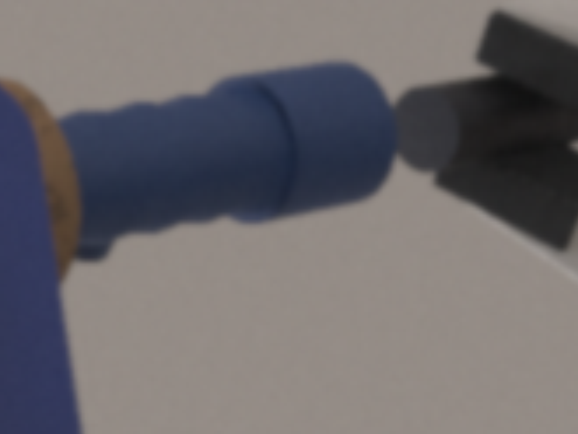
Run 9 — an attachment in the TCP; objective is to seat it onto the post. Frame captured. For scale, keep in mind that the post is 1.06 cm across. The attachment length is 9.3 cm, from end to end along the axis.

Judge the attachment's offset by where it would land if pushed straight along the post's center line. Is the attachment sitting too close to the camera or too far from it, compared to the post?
Too far
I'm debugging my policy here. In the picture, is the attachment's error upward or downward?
Upward
